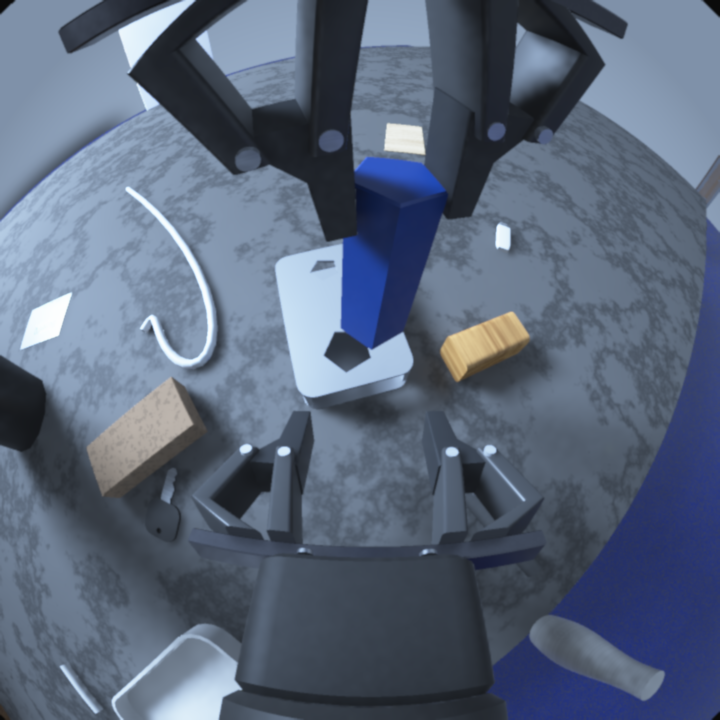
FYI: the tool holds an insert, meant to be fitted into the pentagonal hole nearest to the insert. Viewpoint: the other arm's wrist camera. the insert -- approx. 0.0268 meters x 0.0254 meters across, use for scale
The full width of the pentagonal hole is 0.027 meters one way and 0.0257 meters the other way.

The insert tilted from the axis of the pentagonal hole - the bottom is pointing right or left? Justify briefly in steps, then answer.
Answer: Bottom at [371, 322]
50 mm back along its center line: [387, 234]
If it were straight, that would be at [377, 237]
The difference has a component of 9.6 px right
At about 3.27 px/mm, that's 9.6 / 3.27 = 2.9 mm
Its top leans asin(2.9 / 50) = 3° that way, so its bottom points left
Final answer: Left
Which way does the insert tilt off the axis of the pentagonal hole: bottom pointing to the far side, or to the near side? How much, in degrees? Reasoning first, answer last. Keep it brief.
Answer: If it were straight, the insert would be seen about 31° from end-on
It's seen about 34° from end-on
Its top leans 34 - 31 = 3° to the far side, so its bottom points to the near side
Final answer: Near side, 3°
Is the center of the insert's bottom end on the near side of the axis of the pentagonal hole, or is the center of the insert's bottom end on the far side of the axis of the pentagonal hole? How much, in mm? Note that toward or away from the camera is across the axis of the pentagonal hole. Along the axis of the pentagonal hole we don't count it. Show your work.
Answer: Bottom at [371, 322], pentagonal hole at [347, 349]
Gap along the axis ≈ 41.1 mm
Pushed straight in, it lands at [368, 361]
Its miss has a component of 11.9 px to the near side
Scale that way ≈ 1.62 px/mm
Offset = 11.9 / 1.62 = 7.3 mm
Final answer: Near side, 7.3 mm
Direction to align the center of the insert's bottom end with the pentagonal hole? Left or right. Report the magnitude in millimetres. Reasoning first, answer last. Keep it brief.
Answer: Bottom at [371, 322], pentagonal hole at [347, 349]
Gap along the axis ≈ 41.1 mm
Pushed straight in, it lands at [368, 361]
Its miss has a component of 21.2 px right
Scale that way ≈ 1.79 px/mm
Offset = 21.2 / 1.79 = 11.8 mm
Final answer: Left, 11.8 mm
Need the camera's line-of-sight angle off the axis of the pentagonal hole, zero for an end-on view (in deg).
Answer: 27°
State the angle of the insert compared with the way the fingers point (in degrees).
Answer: 6°
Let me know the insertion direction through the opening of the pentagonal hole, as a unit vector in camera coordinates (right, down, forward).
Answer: [0.00, 0.40, 0.92]
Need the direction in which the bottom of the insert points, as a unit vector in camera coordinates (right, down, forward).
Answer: [-0.06, 0.43, 0.90]
